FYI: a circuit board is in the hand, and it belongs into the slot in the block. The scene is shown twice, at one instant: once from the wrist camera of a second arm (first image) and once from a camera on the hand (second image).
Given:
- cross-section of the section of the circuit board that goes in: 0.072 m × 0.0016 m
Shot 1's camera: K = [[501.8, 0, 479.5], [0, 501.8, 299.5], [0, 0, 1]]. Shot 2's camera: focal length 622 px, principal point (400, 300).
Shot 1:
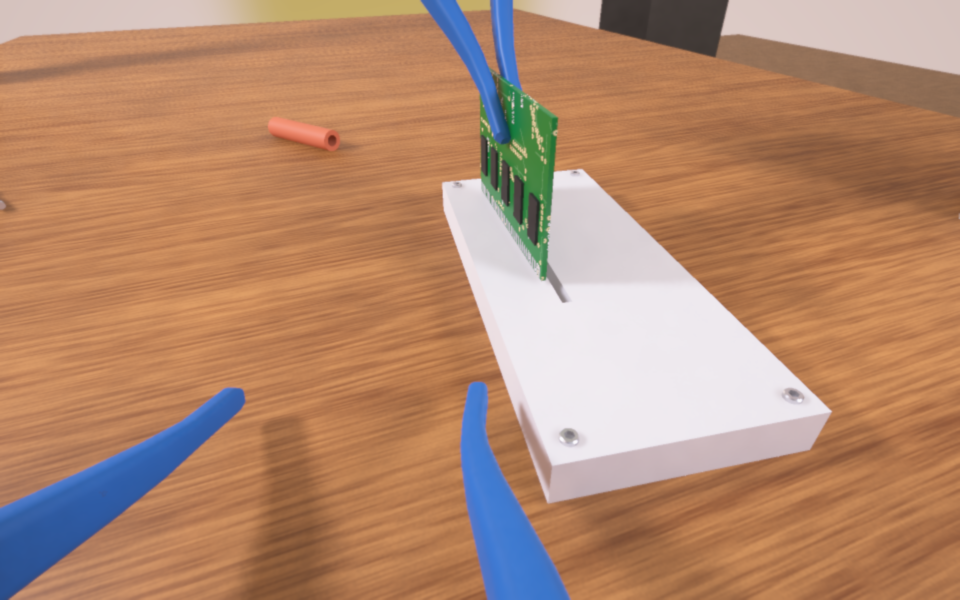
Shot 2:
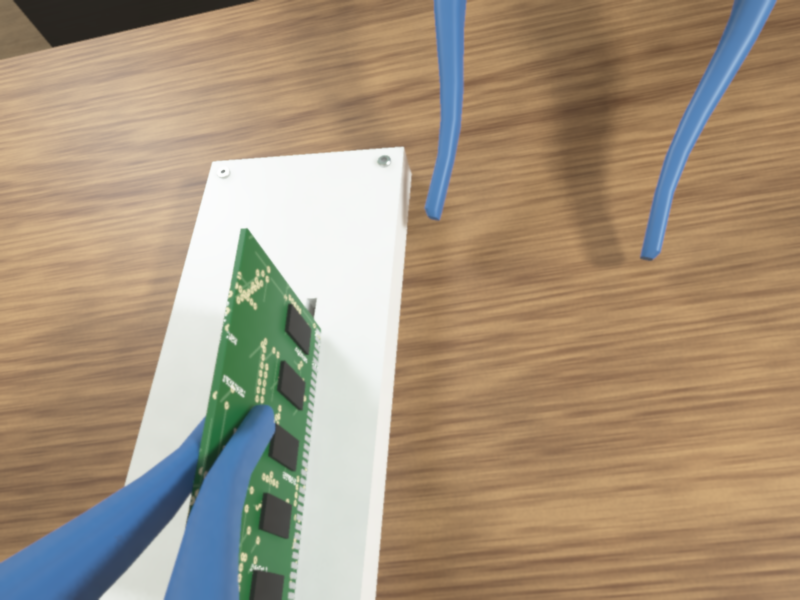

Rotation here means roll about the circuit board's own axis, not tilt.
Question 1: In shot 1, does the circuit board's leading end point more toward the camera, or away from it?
away

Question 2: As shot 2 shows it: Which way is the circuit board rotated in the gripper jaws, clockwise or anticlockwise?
clockwise

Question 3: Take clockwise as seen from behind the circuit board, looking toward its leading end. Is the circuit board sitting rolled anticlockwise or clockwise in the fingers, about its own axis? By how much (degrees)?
2° clockwise
